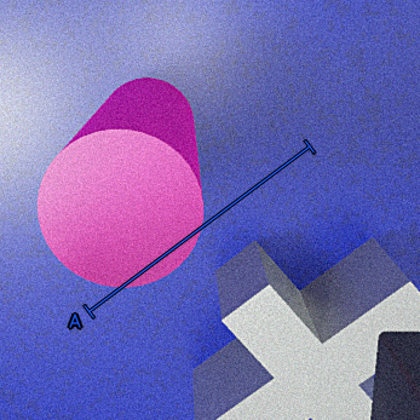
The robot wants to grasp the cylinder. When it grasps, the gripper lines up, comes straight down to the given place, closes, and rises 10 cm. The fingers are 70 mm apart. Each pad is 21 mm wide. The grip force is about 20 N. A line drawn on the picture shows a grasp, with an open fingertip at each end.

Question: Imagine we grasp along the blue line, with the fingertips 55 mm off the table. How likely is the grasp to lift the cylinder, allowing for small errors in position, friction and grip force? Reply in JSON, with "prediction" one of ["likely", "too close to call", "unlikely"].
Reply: {"prediction": "unlikely"}
